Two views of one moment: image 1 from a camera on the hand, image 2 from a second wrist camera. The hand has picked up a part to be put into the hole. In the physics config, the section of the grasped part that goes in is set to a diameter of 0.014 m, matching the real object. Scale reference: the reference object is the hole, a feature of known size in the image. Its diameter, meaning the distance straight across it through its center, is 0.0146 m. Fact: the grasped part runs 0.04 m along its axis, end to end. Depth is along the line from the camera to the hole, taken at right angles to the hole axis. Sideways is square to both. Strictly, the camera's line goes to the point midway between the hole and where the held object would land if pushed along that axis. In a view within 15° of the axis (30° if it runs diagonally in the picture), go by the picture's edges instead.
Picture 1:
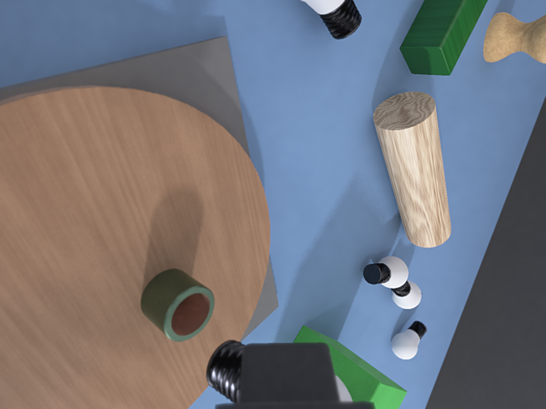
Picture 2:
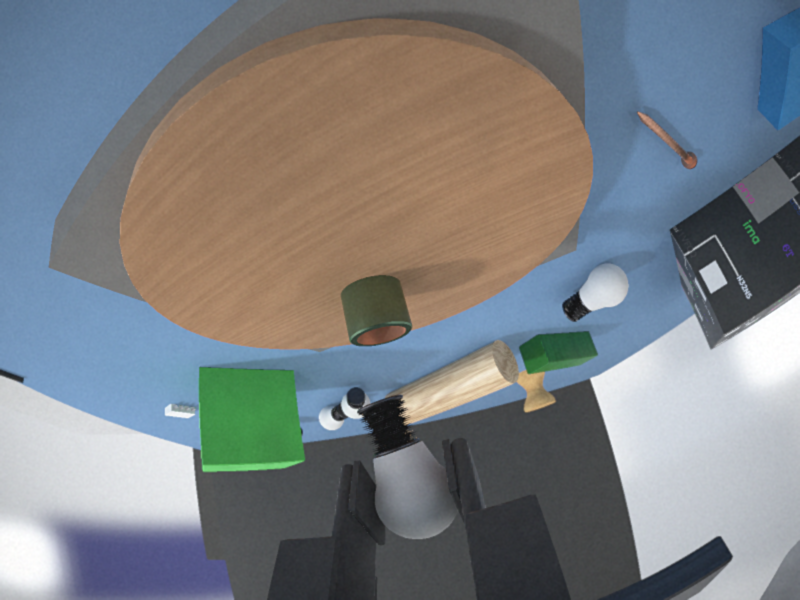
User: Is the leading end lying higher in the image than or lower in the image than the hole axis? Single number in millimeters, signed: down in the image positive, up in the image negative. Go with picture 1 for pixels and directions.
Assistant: +4.6
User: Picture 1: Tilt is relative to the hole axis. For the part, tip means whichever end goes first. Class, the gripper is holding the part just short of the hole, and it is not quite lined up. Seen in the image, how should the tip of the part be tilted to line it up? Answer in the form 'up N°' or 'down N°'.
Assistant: up 6°
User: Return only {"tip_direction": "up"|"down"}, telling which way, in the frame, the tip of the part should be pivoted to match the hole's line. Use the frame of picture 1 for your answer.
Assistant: {"tip_direction": "up"}
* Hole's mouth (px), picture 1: (191, 314)
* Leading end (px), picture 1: (223, 362)
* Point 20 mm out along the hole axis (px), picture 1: (232, 346)
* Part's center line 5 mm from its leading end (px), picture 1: (235, 370)
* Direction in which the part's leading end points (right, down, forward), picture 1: [-0.75, -0.14, 0.64]
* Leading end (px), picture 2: (379, 402)
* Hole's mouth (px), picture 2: (381, 335)
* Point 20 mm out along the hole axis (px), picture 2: (397, 401)
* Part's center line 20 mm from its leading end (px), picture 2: (405, 470)
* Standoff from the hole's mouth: 19.3 mm
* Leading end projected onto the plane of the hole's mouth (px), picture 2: (364, 337)
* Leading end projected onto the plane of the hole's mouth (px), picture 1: (185, 329)
